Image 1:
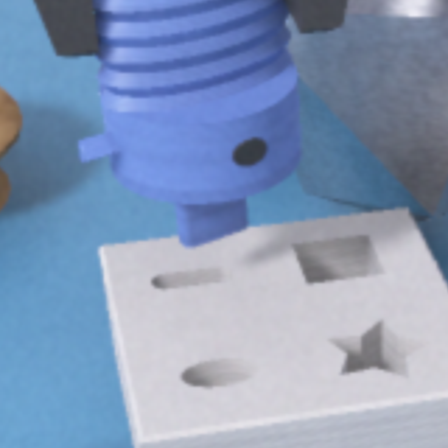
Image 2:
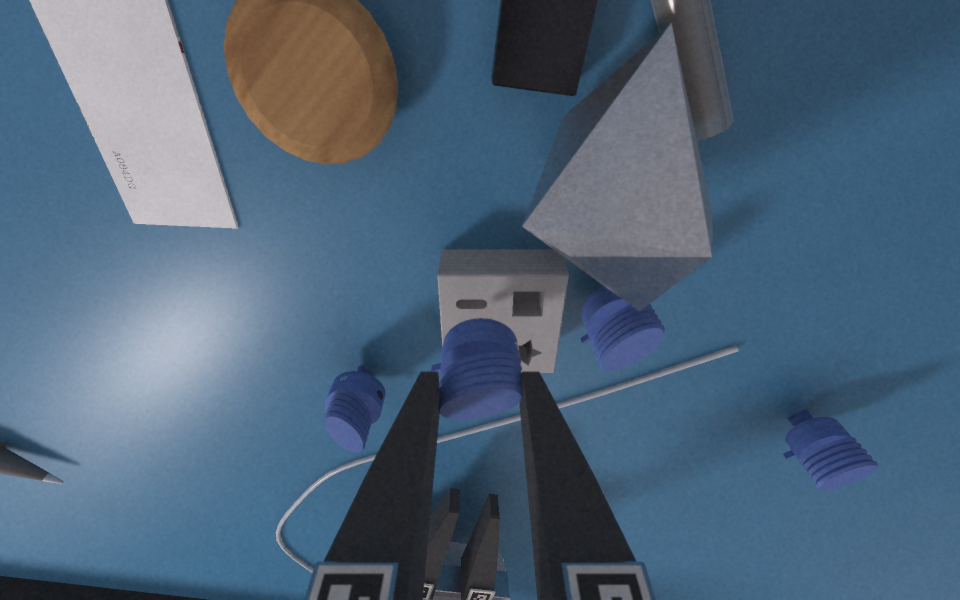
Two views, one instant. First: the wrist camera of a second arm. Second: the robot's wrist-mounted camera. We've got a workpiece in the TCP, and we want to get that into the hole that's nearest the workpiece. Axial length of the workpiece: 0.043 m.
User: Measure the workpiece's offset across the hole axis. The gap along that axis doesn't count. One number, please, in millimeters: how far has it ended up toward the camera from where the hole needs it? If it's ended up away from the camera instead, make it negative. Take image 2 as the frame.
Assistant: -3.6 mm
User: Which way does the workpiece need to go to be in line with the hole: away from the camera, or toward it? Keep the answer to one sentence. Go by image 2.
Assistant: It needs to go toward the camera.
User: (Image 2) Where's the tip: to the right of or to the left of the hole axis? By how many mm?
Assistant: Right, 3.9 mm
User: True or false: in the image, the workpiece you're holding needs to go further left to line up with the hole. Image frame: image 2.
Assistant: True
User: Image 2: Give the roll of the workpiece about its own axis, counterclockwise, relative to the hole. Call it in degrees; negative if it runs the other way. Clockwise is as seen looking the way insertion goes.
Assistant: 20
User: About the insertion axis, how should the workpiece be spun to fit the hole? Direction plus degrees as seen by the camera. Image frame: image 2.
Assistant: CW 20°
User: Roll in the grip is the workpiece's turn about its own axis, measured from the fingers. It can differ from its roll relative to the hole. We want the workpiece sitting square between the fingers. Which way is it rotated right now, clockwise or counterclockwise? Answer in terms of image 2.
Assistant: Right now it's rotated counterclockwise, by 20°.
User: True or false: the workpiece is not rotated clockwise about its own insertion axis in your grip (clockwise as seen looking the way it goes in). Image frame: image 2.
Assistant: True
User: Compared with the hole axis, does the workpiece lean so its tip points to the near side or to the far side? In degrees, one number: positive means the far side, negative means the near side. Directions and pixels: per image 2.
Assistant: -1
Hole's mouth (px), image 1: (192, 277)
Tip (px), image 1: (214, 234)
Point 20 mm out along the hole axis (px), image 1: (180, 166)
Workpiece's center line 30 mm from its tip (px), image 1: (196, 54)
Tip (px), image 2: (480, 324)
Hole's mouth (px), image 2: (471, 304)
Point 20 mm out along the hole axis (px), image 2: (470, 333)
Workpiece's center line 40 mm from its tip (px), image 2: (479, 398)
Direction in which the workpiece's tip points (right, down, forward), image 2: [0.01, -0.59, 0.81]
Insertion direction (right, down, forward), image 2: [0.00, -0.57, 0.82]
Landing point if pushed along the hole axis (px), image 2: (480, 311)
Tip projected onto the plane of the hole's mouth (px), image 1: (219, 286)
